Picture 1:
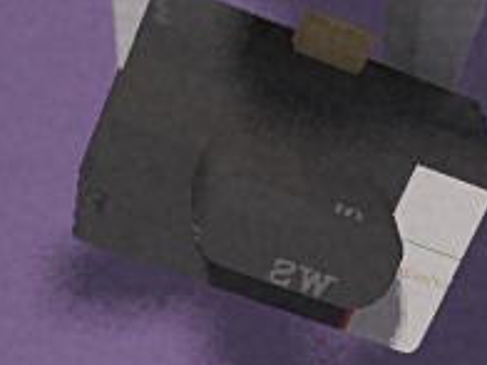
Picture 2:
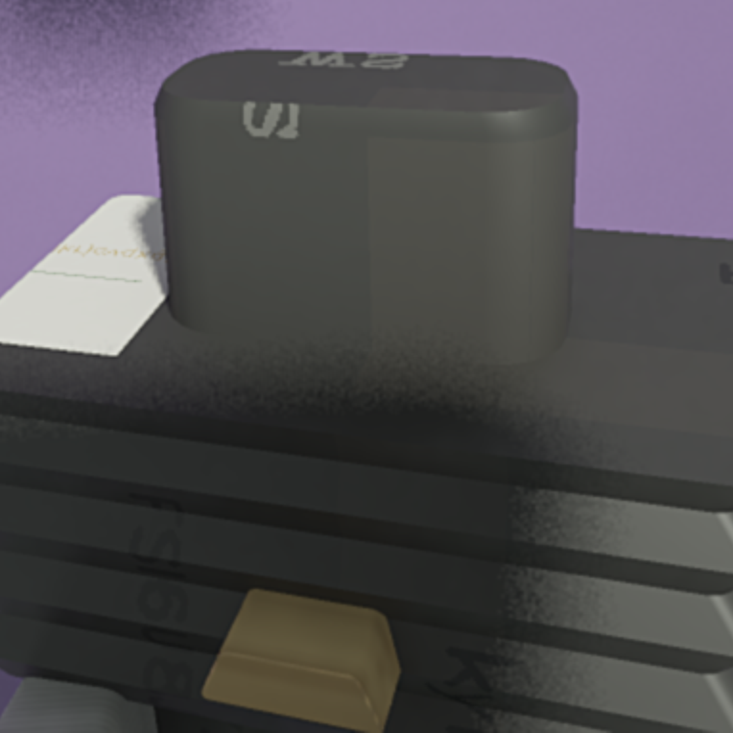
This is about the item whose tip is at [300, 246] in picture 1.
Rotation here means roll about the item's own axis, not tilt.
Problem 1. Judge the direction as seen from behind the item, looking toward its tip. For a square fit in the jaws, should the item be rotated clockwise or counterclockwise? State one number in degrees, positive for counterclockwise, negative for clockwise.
-17
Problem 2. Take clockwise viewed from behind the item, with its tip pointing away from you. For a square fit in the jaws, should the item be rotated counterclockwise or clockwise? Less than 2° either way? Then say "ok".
clockwise
